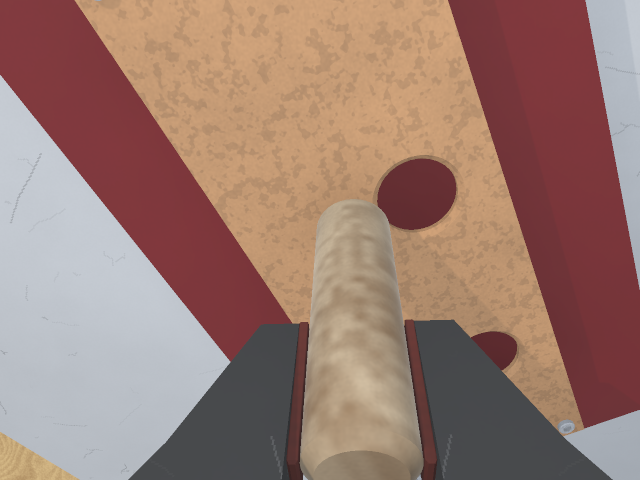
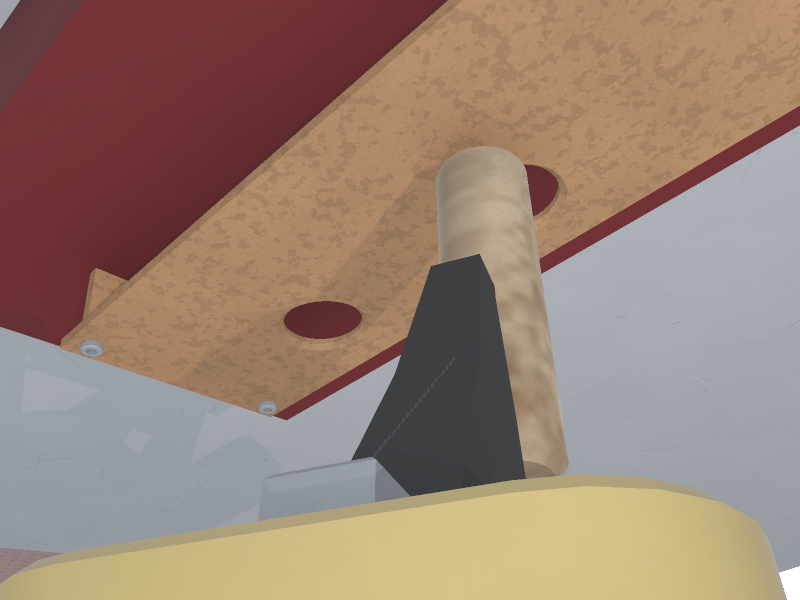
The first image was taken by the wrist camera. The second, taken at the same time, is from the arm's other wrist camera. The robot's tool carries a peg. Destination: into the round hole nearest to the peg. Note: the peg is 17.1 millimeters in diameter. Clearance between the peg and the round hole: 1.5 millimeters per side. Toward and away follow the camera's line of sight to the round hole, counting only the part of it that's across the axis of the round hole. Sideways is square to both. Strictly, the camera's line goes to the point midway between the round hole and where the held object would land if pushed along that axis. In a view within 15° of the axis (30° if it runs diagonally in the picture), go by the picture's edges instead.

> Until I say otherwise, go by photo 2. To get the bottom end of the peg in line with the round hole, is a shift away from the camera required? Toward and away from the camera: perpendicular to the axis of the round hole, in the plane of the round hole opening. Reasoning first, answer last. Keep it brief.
Photo 2: leading end at (480, 174), round hole at (513, 203)
Photo 1: leading end at (352, 226), round hole at (418, 199)
Let g be the gap along the axis, d the offset away from photo 2's camera, and s the offset to the right in photo 2
s ≈ -5.0 mm
In photo 2 it looks -6.9 mm out along the axis: 0.76 g + 0.65 d + 0.01 s = -6.9
In photo 1 it looks -16.5 mm across the axis (right is positive): 0.84 d + 0.54 s = -16.5
Solving: g = 5.0 mm, d = -16.4 mm
=> yes
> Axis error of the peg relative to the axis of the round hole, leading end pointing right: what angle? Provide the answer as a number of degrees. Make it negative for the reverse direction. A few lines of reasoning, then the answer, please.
Leading end at (480, 174)
20 mm back along its center line: (487, 252)
If it were straight, that would be at (498, 256)
The difference has a component of 9.6 px left
At about 5.76 px/mm, that's 9.6 / 5.76 = 1.7 mm
Its tail end leans asin(1.7 / 20) = 5° that way, so its leading end points right
=> 5
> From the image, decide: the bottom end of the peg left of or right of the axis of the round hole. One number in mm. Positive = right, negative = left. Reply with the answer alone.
-5.0
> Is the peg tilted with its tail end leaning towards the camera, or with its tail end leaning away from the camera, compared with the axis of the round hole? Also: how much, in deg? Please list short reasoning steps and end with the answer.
Leading end at (480, 174)
20 mm back along its center line: (487, 252)
If it were straight, that would be at (498, 256)
The difference has a component of 5.8 px towards the camera
At about 3.44 px/mm, that's 5.8 / 3.44 = 1.7 mm
Its tail end leans asin(1.7 / 20) = 5° that way, so its leading end points away from the camera
=> towards, 5°
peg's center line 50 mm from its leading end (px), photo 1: (358, 400)
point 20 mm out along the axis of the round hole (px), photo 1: (440, 240)
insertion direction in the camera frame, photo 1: [-0.05, -0.50, 0.86]
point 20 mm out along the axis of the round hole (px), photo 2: (532, 279)
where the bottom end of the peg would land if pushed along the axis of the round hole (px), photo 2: (476, 156)
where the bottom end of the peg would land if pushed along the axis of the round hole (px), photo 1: (350, 216)
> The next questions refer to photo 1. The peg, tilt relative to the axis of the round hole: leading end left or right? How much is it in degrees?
right, 6°
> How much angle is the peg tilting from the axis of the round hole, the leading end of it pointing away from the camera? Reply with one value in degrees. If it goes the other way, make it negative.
-2
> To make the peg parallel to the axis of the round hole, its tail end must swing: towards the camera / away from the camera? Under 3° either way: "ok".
ok
